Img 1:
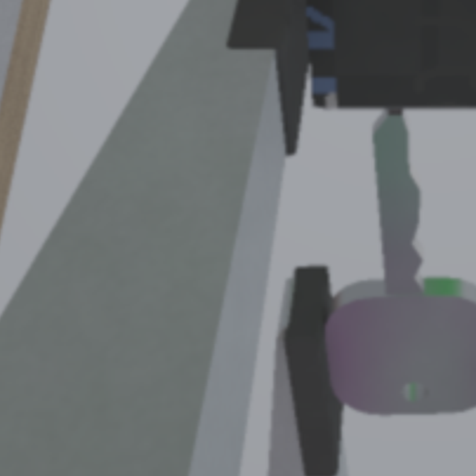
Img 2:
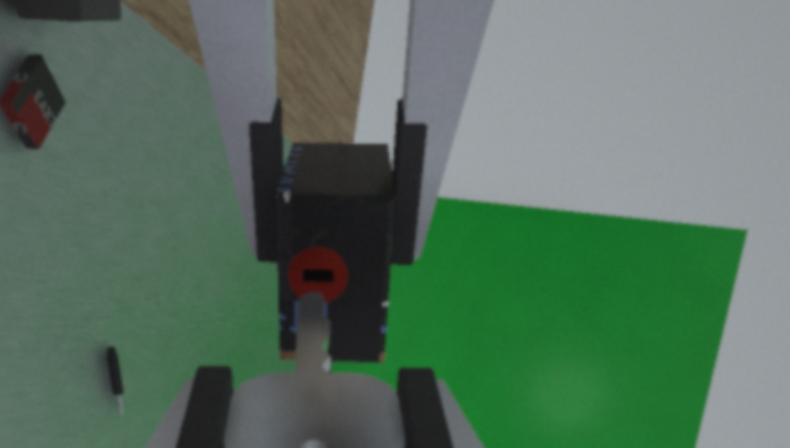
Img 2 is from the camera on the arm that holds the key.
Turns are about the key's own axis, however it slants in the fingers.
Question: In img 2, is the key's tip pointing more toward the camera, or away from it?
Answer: Away
